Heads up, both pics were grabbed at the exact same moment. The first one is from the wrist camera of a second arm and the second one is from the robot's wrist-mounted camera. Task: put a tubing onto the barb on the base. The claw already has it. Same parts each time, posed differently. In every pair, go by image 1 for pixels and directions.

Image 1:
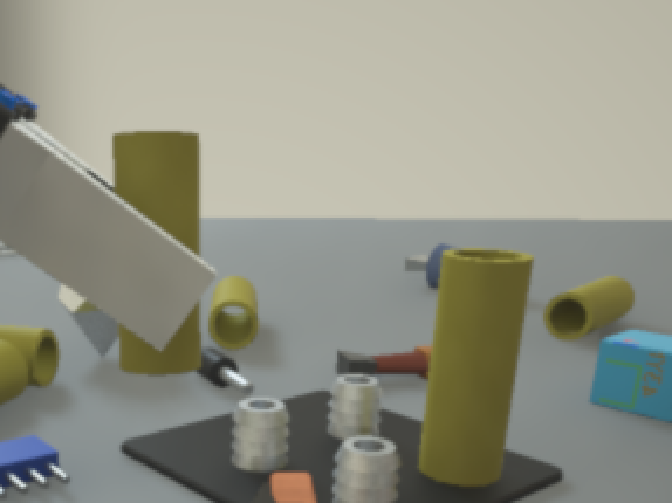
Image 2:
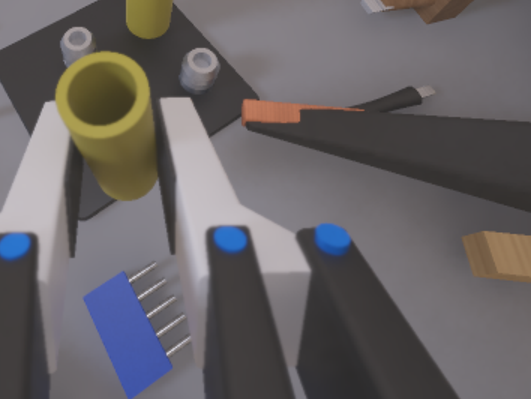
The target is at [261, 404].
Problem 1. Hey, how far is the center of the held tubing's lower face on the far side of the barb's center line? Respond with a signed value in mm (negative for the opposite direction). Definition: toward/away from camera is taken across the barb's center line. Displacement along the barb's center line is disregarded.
-2.6

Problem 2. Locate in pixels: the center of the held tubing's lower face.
[160, 367]

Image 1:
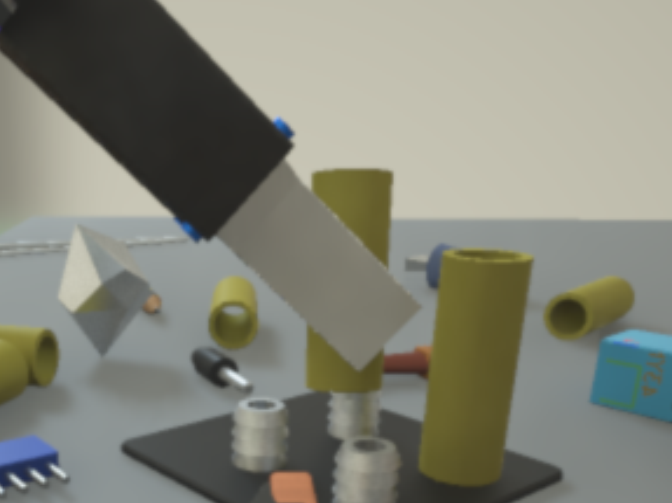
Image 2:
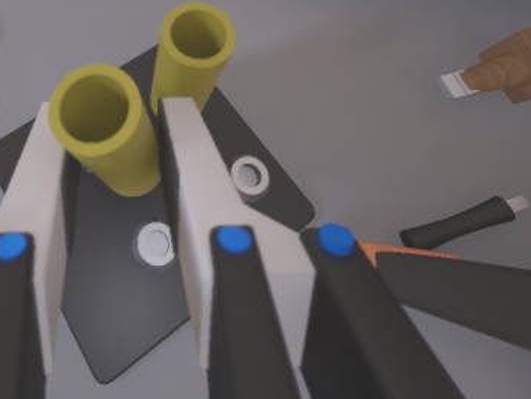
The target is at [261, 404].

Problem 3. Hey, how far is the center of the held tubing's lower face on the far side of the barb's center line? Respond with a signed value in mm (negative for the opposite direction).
10.8

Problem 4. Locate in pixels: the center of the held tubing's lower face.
[343, 387]

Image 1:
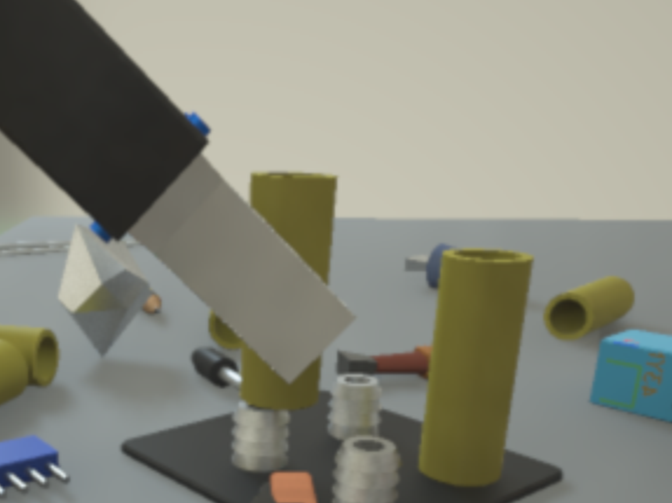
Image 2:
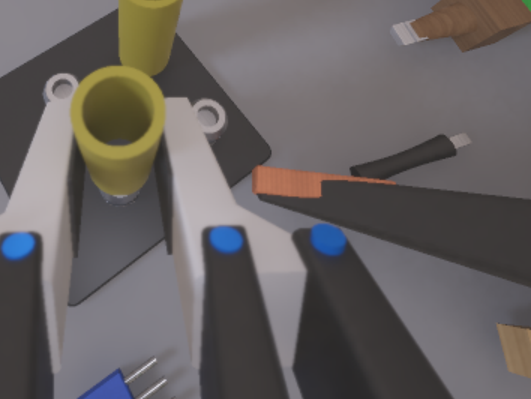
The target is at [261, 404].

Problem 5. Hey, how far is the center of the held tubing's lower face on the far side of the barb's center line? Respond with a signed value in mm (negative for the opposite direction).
0.7

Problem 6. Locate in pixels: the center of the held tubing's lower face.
[278, 398]
